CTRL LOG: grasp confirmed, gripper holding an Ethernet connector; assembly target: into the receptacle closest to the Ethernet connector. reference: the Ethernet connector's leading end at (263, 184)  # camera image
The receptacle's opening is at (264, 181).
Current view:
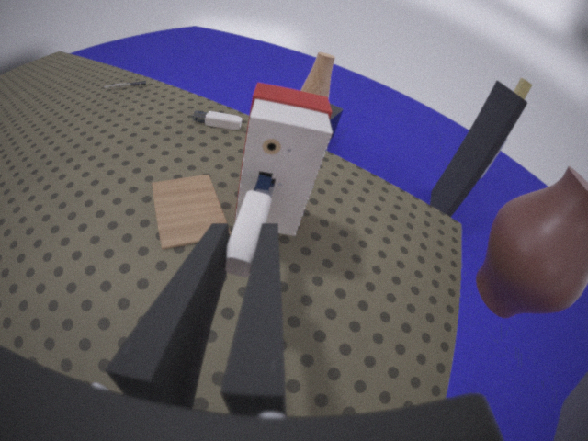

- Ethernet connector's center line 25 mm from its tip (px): (252, 218)
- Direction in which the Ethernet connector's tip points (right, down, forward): [0.12, -0.70, 0.71]
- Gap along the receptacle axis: 3.0 mm
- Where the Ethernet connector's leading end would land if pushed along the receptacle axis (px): (264, 180)
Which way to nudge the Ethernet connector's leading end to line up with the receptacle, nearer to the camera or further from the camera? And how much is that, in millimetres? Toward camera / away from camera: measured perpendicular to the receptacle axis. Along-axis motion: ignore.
Further, 0.3 mm
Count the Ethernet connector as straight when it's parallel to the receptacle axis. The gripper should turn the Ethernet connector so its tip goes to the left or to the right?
So the tip goes to the left.
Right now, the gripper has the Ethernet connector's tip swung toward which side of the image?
Right
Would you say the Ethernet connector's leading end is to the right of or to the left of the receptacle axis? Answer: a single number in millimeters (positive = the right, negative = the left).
0.0
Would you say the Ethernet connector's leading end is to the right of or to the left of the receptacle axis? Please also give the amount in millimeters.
0.0 mm
